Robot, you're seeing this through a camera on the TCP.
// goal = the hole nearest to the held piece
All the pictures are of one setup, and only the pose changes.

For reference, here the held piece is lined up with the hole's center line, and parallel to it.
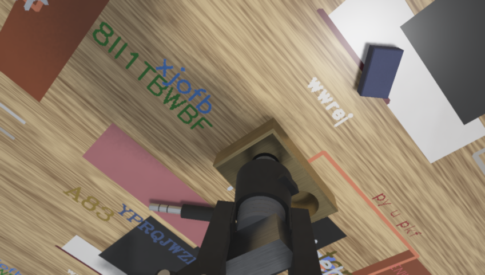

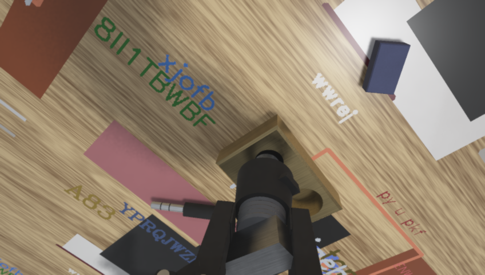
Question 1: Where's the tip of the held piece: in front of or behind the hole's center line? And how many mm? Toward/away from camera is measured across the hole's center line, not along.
behind, 0.8 mm
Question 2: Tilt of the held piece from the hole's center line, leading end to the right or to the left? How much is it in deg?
right, 0.7°
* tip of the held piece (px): (266, 163)
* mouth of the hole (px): (269, 162)

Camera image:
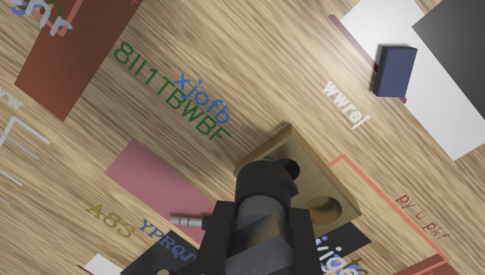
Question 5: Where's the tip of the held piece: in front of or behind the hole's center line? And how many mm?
in front, 2.0 mm
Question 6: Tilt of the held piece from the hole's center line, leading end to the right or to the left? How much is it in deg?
0.0°
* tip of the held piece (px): (265, 169)
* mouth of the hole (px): (285, 170)
